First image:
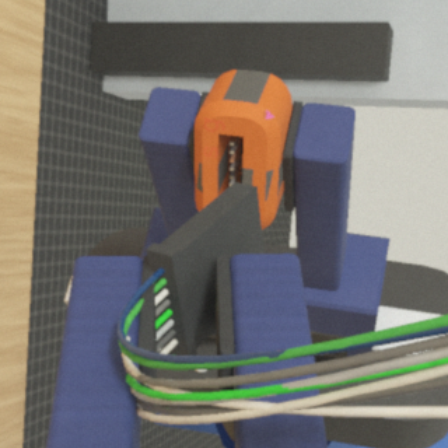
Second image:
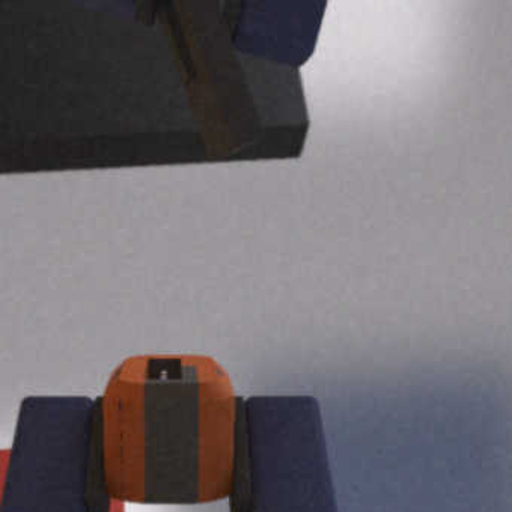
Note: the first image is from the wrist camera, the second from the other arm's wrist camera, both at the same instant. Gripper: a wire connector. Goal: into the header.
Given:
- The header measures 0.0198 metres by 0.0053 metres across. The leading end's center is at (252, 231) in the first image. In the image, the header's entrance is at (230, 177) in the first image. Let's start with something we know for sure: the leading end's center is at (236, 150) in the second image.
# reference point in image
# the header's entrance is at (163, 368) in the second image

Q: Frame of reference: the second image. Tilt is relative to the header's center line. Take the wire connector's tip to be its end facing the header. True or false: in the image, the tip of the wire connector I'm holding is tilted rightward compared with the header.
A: True
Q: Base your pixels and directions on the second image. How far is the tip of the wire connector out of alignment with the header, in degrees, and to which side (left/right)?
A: 20.7 degrees, right
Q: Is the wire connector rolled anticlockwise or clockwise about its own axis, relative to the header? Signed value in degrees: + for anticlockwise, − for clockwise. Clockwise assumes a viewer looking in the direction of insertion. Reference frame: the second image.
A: +8.5
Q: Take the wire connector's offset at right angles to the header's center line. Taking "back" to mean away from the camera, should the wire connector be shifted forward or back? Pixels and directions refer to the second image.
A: forward
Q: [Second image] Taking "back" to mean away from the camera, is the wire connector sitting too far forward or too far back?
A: too far back
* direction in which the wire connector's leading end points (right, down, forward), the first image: [0.59, -0.54, 0.60]
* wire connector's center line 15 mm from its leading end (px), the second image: (200, 47)
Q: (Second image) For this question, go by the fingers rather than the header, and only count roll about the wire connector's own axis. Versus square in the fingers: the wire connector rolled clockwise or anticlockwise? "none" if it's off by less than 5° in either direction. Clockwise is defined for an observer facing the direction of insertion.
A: anticlockwise
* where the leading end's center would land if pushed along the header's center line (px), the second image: (233, 359)
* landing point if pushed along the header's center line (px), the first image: (283, 144)
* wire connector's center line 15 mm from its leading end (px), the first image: (203, 275)
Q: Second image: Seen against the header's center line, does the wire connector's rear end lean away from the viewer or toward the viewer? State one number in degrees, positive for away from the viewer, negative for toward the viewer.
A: -0.5
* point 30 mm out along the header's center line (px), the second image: (162, 151)
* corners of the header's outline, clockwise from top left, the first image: (218, 133), (243, 136), (241, 218), (217, 214)
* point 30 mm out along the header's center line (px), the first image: (194, 262)
